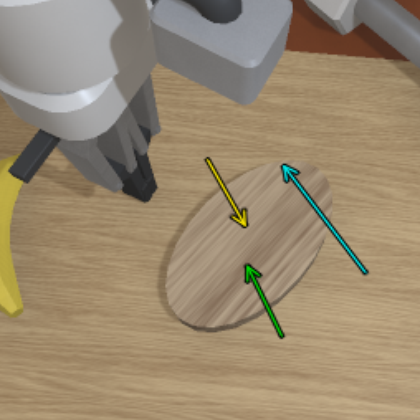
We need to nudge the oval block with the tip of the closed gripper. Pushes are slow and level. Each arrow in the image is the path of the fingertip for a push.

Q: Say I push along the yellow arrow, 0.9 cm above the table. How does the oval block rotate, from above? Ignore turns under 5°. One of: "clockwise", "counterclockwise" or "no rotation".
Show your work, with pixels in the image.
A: The push goes from (207, 159) to (244, 224).
In the image, it goes mostly down.
The center of mass is at (251, 243).
The push's line passes through the center of mass.
Pushing down, through the center of mass, slides it with almost no turn.
Answer: no rotation
